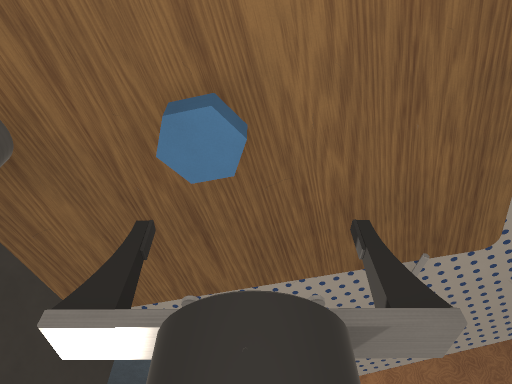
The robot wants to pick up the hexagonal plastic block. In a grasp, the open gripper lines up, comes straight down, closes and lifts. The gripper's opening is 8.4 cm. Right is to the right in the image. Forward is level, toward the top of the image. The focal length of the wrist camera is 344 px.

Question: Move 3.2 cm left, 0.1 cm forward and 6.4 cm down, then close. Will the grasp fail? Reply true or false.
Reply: false

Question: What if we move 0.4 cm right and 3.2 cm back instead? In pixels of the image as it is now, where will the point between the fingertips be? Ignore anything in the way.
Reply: (261, 270)

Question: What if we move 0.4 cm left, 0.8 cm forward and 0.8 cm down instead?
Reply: (242, 199)

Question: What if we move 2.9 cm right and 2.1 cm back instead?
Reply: (314, 255)
